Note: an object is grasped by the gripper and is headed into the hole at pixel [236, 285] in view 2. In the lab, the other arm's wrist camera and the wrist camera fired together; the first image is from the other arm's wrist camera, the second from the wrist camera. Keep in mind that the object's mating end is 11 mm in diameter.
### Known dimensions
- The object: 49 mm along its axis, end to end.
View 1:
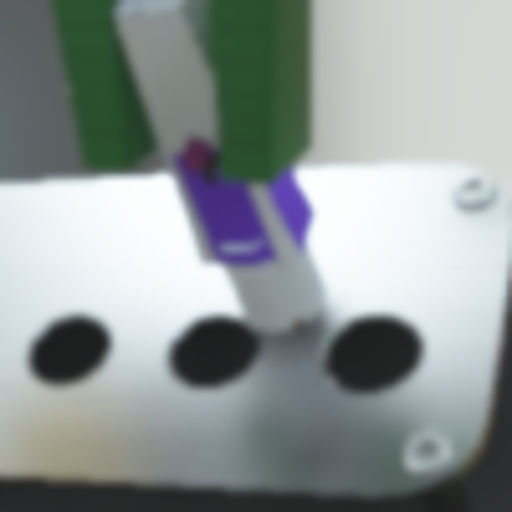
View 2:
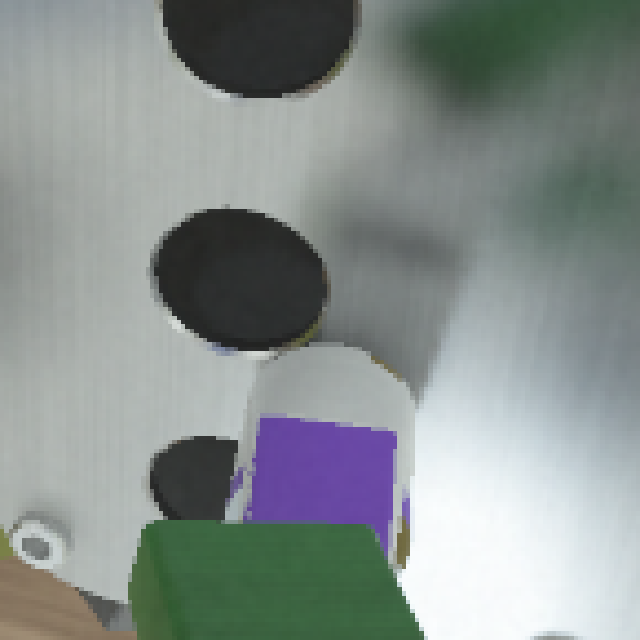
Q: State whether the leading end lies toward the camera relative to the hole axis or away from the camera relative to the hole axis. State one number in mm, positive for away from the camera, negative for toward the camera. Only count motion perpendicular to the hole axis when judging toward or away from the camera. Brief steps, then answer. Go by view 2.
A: View 2: leading end at [330, 407], hole at [236, 285]
View 1: leading end at [285, 301], hole at [212, 350]
Let g be the gap along the axis, d the offset away from view 2's camera, and s the offset to the right in view 2
s ≈ 8.7 mm
In view 2 it looks 5.3 mm out along the axis: 0.58 g + 0.81 d - 0.06 s = 5.3
In view 1 it looks 1.8 mm out along the axis: 0.64 g - 0.54 d + 0.54 s = 1.8
Solving: g = 1.0 mm, d = 6.5 mm
=> 6.5
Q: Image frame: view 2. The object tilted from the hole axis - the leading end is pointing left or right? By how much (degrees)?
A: Left, 6 deg
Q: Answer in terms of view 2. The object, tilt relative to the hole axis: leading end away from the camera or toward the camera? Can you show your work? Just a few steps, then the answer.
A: If it were straight, the object would be seen about 39° from end-on
It's seen about 34° from end-on
Its tail end leans 39 - 34 = 5° toward the camera, so its leading end points away from the camera
=> Away
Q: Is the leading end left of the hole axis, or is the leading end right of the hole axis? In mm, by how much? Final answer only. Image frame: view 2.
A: Right, 8.7 mm
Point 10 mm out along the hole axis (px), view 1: [190, 303]
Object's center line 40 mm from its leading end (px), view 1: [180, 60]
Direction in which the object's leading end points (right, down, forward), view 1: [0.46, 0.69, 0.56]
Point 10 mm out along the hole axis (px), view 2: [198, 366]
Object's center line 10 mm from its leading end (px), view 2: [320, 492]
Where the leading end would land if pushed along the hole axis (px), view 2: [332, 399]
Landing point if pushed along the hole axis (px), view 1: [287, 306]
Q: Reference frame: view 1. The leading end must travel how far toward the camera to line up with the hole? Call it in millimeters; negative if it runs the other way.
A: 2.0
